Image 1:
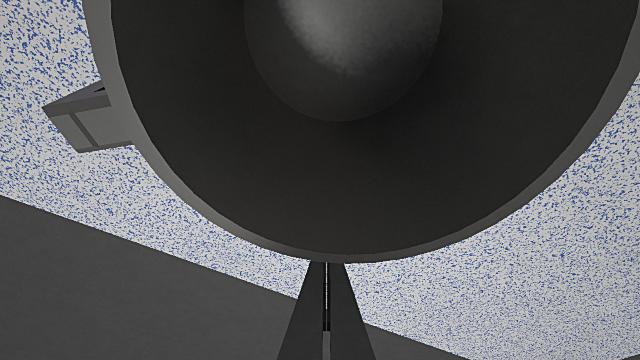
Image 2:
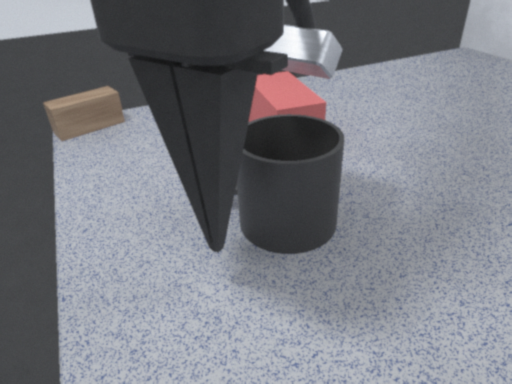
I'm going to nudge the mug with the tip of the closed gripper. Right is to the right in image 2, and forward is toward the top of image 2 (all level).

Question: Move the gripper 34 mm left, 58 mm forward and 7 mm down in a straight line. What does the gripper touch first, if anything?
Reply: Nothing
